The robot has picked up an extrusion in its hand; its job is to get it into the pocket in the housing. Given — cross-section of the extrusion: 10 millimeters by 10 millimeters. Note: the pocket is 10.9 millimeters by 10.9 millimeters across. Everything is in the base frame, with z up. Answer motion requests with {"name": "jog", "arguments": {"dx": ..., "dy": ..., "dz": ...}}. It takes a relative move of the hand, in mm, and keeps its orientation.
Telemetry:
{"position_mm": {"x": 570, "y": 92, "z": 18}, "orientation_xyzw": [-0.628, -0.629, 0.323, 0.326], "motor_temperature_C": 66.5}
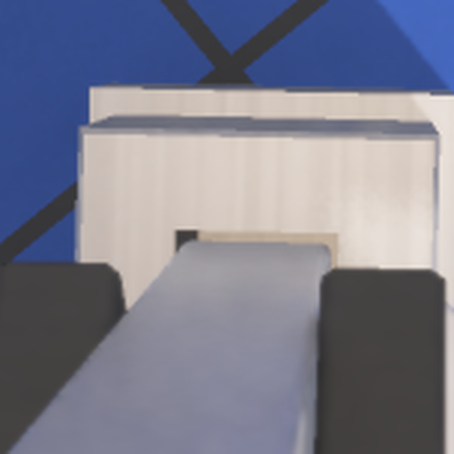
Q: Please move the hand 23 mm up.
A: {"name": "jog", "arguments": {"dx": 0, "dy": 0, "dz": 23}}
